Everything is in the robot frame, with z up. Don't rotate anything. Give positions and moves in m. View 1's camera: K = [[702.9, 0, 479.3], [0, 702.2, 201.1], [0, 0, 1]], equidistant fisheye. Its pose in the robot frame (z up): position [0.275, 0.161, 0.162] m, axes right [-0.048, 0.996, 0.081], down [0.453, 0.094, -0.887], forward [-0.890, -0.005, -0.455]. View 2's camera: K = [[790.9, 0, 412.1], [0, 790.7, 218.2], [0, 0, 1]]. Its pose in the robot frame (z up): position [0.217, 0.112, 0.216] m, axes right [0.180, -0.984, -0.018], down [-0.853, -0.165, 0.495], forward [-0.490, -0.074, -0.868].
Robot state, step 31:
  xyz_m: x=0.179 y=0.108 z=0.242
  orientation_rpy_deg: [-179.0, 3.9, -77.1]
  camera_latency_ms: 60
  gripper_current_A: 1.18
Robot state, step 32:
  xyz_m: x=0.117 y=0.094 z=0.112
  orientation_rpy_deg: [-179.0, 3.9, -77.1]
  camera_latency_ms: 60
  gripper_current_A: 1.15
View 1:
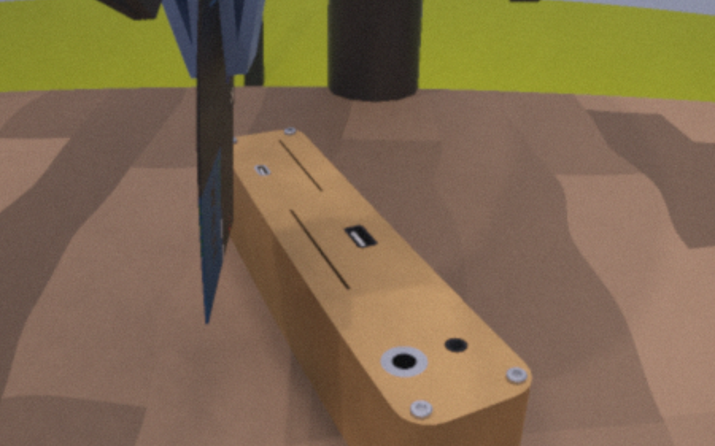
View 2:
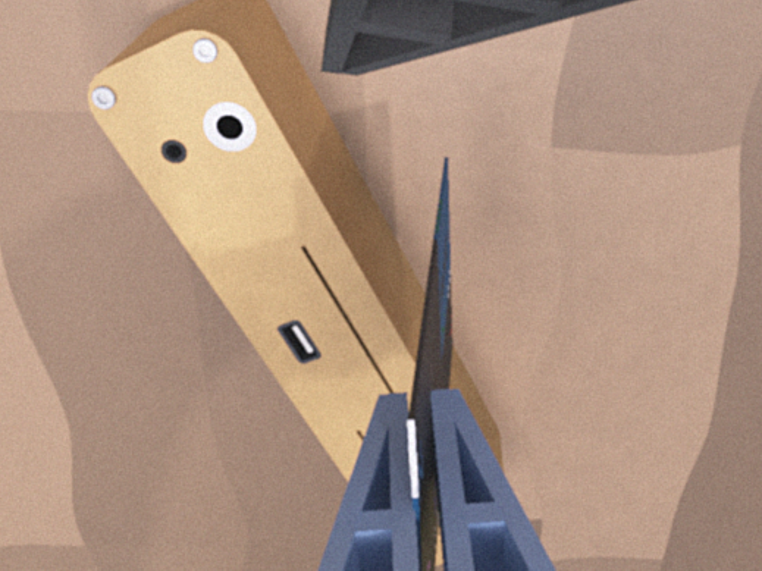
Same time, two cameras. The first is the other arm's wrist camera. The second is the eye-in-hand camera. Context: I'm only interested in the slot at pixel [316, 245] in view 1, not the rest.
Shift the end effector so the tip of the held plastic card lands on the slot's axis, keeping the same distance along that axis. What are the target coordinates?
x=0.085 y=0.115 z=0.112

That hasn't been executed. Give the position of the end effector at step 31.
x=0.179 y=0.108 z=0.242

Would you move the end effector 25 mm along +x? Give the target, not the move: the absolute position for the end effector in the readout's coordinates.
x=0.142 y=0.094 z=0.112

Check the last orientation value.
[-179.0, 3.9, -77.1]
